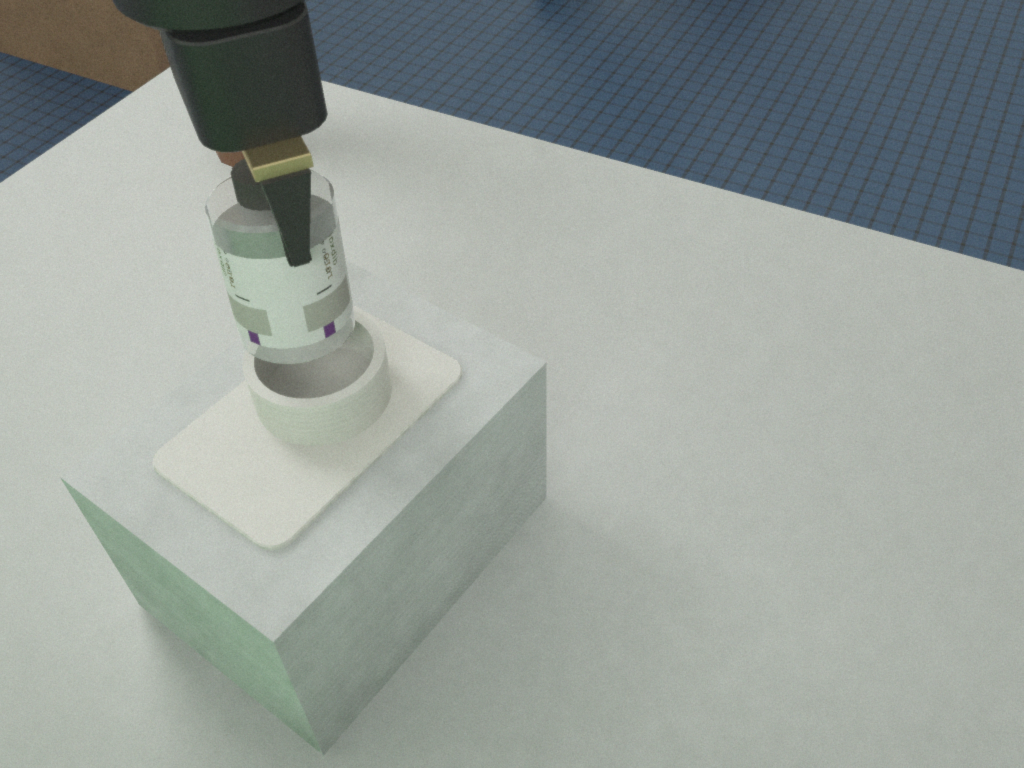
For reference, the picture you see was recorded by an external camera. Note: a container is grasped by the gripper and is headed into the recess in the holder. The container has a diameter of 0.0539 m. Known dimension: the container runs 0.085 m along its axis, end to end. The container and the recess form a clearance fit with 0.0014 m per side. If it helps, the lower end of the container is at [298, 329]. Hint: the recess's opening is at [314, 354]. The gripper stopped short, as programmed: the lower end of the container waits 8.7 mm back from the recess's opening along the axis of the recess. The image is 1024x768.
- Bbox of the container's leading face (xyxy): [245, 298, 351, 364]
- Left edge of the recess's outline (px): [254, 368]
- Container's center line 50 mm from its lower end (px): [279, 240]
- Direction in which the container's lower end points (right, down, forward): [0.02, 0.75, 0.66]
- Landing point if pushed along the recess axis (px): [302, 342]
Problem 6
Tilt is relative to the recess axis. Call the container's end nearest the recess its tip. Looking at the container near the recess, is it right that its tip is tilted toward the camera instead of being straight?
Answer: Yes
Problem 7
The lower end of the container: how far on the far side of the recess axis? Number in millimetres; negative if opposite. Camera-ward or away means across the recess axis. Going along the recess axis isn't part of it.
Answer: 10
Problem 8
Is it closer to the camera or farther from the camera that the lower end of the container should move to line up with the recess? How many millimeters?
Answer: Closer, 10 mm
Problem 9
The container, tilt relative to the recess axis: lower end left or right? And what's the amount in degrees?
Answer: Left, 2°
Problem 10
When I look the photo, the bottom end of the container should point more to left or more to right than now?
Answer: right
